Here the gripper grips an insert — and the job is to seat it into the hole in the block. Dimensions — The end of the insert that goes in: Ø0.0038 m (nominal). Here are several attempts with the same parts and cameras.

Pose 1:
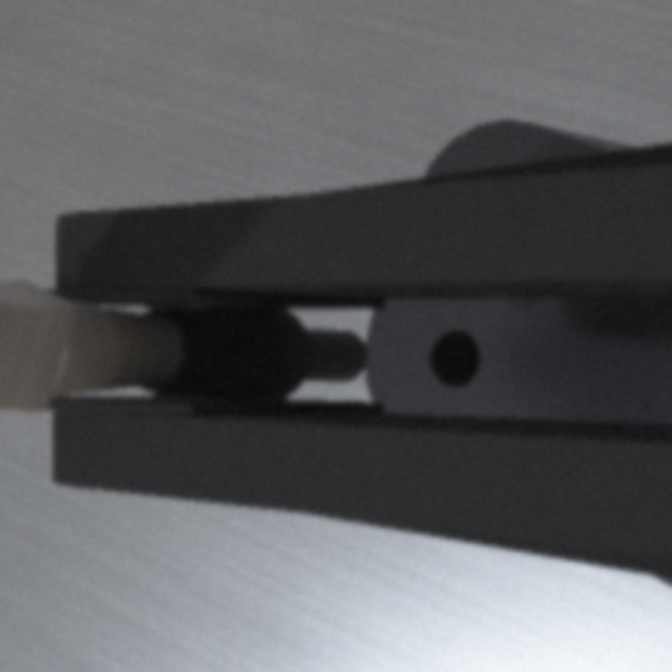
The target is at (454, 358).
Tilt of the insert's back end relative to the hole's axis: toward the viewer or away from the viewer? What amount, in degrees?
0 deg

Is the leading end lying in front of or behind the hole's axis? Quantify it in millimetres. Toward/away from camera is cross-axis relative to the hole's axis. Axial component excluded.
Behind, 1 mm

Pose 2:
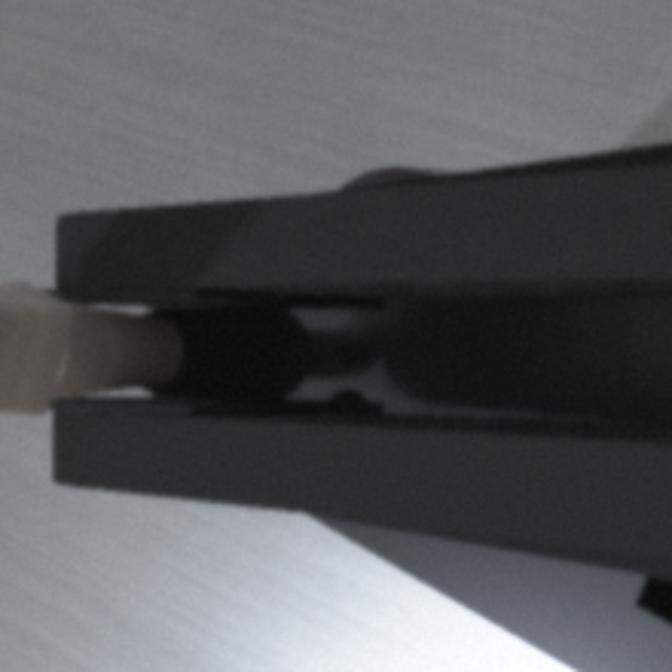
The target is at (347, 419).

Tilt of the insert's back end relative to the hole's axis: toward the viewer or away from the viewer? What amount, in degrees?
0 deg

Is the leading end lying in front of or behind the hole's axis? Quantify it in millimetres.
0 mm

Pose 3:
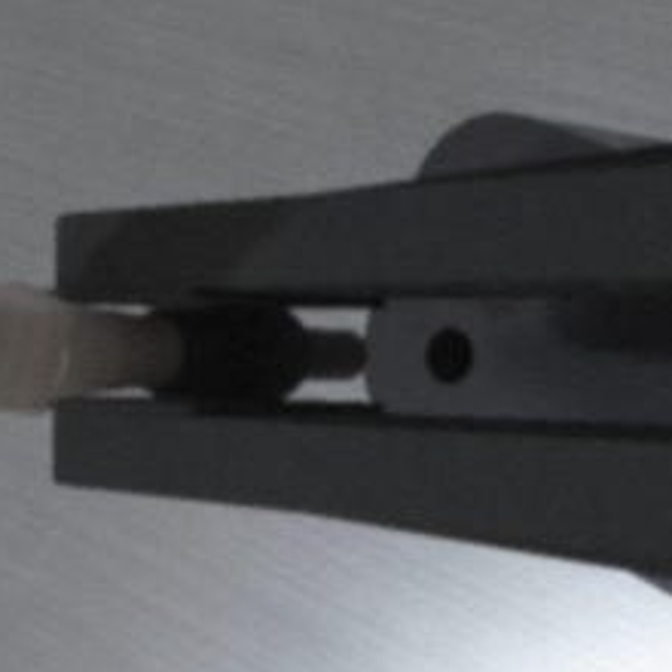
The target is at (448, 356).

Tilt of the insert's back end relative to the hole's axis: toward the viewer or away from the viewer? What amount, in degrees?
Toward, 5 deg

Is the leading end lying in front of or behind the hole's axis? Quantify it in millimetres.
Behind, 2 mm

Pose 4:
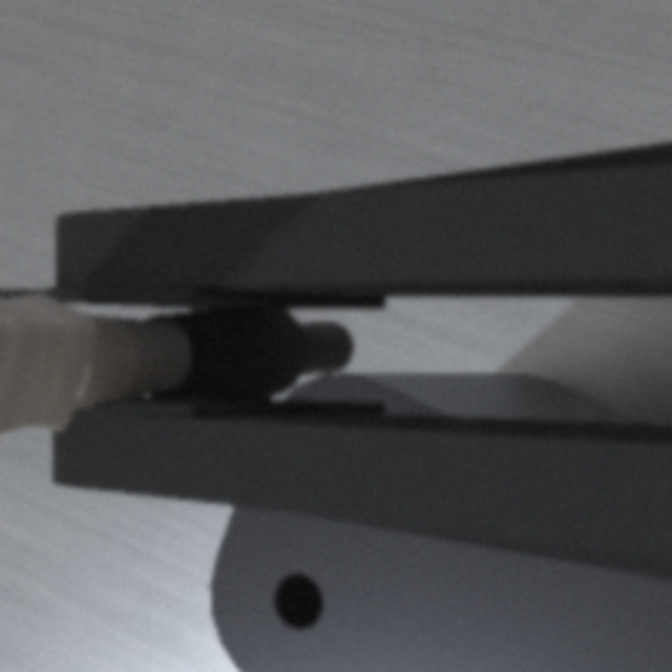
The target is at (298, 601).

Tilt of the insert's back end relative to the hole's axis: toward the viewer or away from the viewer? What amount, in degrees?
0 deg

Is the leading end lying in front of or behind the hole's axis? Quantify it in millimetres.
In front, 9 mm
